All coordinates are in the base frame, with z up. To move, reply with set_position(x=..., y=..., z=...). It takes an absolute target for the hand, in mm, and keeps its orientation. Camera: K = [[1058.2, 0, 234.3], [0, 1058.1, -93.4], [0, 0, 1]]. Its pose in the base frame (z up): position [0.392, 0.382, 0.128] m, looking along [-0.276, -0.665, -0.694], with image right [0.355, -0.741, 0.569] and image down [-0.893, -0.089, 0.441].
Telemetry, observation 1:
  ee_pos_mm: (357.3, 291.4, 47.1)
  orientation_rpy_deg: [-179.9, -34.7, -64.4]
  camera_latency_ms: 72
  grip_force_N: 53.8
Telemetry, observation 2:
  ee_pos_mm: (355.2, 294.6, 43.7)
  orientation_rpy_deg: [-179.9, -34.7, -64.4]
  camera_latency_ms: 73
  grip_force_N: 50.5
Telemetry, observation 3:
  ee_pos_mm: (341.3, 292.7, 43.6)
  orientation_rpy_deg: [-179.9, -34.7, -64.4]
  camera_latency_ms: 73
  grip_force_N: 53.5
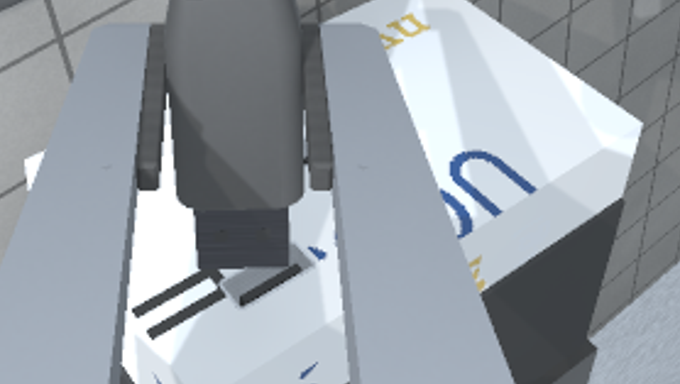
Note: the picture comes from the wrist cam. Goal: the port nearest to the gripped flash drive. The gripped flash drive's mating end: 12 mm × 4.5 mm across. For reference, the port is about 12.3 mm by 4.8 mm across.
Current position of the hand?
(341.3, 292.7, 43.6)

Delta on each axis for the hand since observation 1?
(-16.0, 1.3, -3.5)
